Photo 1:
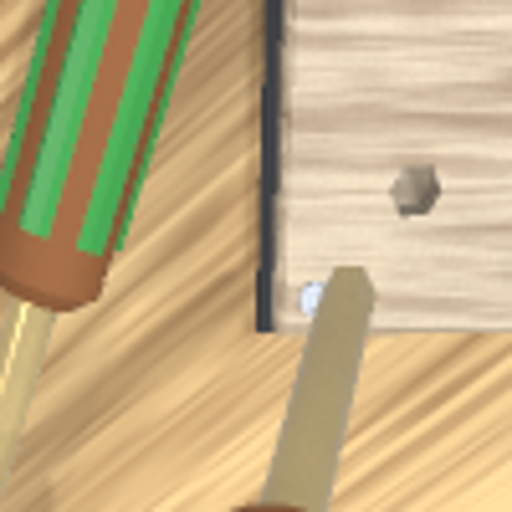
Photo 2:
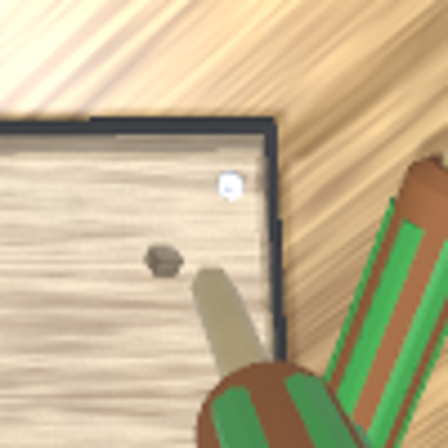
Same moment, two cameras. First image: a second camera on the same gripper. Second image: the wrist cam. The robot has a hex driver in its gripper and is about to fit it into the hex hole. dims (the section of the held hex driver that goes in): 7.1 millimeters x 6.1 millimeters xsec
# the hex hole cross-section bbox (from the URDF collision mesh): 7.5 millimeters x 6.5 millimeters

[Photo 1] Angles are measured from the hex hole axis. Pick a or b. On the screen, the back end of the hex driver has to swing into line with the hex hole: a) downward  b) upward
b
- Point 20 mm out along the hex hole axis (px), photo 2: (149, 305)
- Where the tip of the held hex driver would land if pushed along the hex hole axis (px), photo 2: (225, 224)
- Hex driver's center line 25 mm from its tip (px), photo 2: (228, 326)
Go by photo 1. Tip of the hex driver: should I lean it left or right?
Left.
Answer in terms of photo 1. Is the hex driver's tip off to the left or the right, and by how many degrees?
The right, 11°
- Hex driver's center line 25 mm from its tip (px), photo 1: (327, 375)
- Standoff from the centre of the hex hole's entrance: 27.4 mm
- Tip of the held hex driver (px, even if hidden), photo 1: (349, 289)
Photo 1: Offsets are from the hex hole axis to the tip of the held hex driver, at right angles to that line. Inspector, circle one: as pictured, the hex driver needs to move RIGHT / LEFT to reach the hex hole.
Right
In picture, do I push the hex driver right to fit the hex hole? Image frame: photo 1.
Yes
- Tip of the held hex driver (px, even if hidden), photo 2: (211, 285)
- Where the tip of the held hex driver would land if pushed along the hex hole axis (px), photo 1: (328, 243)
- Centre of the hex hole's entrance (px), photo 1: (415, 190)
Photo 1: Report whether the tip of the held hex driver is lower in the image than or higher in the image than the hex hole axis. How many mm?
6.8 mm lower
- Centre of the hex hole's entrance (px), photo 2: (163, 260)
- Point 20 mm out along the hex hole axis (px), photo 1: (437, 220)
